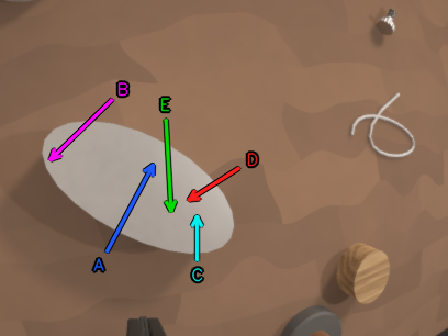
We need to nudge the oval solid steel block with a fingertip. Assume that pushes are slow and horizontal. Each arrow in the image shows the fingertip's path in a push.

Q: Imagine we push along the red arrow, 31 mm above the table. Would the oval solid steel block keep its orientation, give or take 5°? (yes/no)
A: no
